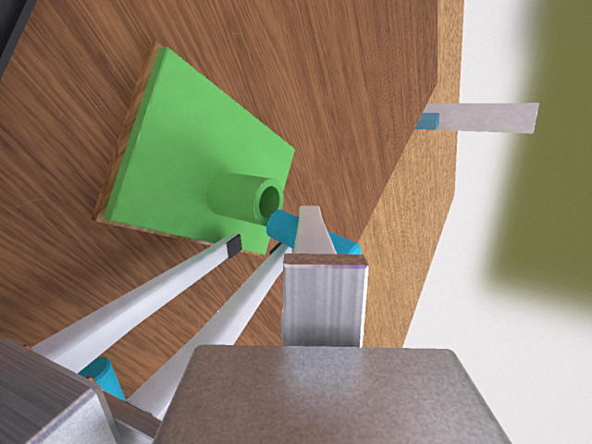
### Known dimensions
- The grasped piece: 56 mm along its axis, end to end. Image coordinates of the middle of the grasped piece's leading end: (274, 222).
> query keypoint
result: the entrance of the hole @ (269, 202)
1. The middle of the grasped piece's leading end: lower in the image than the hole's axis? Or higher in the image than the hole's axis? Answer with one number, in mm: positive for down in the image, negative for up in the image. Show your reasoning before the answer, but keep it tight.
Tip at (274, 222), hole at (269, 202)
Gap along the axis ≈ 3.6 mm
Pushed straight in, it lands at (270, 221)
Its miss has a component of 18.6 px down in the image
Scale that way ≈ 1.62 px/mm
Offset = 18.6 / 1.62 = 11.5 mm
Final answer: 11.5
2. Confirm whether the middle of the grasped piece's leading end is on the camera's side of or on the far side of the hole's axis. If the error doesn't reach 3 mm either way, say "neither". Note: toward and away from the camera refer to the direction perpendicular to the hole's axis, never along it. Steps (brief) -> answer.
Tip at (274, 222), hole at (269, 202)
Gap along the axis ≈ 3.6 mm
Pushed straight in, it lands at (270, 221)
Its miss has a component of 4.1 px away from the camera
Scale that way ≈ 0.97 px/mm
Offset = 4.1 / 0.97 = 4.2 mm
Final answer: far side
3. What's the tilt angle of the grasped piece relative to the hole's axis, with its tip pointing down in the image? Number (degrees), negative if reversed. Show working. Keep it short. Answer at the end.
Tip at (274, 222)
30 mm back along its center line: (314, 241)
If it were straight, that would be at (316, 232)
The difference has a component of 9.6 px down in the image
At about 1.76 px/mm, that's 9.6 / 1.76 = 5.5 mm
Its rear end leans asin(5.5 / 30) = 11° that way, so its tip points up in the image
Final answer: -11
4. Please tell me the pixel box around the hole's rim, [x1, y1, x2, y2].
[259, 186, 279, 218]
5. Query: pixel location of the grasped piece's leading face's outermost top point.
(279, 210)
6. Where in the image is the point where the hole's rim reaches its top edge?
(273, 186)
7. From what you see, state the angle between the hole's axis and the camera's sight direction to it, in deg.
53
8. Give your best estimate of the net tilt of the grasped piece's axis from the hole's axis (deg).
10
